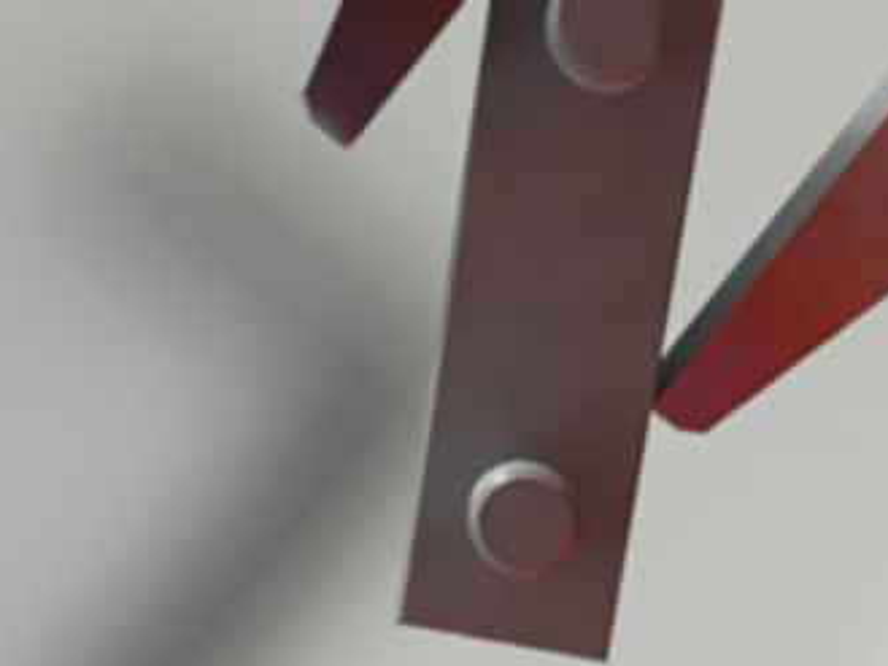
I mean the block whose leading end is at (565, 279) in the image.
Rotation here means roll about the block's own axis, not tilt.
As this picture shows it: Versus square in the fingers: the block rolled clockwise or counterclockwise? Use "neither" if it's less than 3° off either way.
Counterclockwise
